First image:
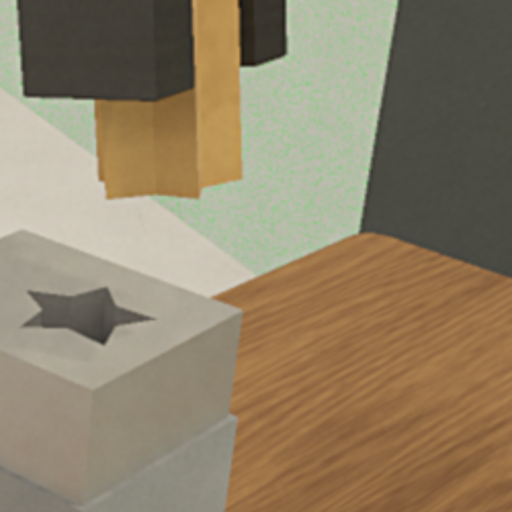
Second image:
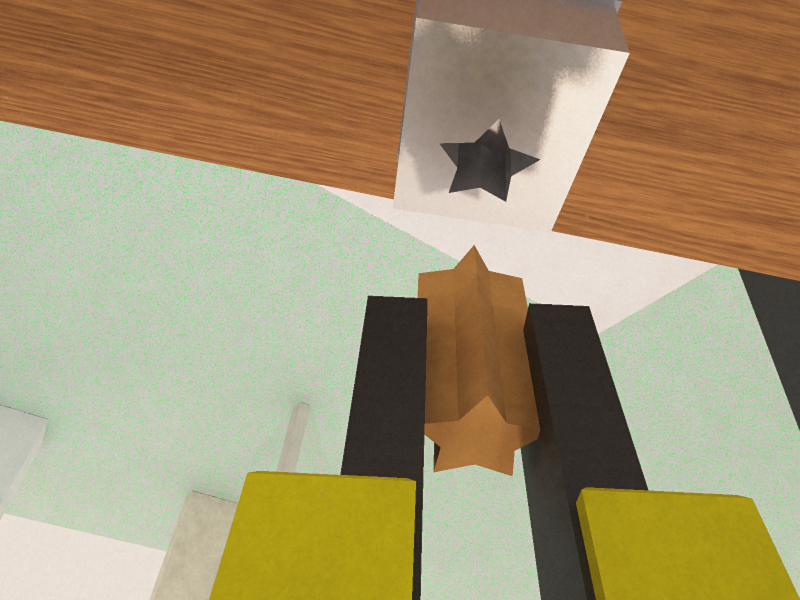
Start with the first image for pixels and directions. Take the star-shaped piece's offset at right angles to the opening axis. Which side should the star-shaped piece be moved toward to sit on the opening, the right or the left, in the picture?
left
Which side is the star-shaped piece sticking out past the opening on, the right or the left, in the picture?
right
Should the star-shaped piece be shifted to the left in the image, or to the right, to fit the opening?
It should be shifted to the left.
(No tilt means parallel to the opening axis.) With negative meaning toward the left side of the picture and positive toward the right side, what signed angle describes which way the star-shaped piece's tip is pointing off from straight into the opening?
+8°
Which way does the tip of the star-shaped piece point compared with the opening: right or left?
Right
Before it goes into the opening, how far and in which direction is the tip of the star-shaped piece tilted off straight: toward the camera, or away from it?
8° toward the camera
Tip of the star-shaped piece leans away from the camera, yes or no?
No
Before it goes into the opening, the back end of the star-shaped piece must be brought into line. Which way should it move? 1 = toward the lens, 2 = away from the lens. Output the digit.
1
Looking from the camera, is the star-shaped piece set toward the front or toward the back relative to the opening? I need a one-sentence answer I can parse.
It is set toward the front.
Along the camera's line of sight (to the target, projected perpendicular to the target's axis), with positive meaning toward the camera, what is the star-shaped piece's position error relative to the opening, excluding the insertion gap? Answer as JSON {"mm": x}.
{"mm": 8.0}
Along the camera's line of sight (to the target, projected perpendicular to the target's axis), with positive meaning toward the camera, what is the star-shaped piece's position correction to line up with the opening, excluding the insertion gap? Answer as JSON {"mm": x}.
{"mm": -8.0}
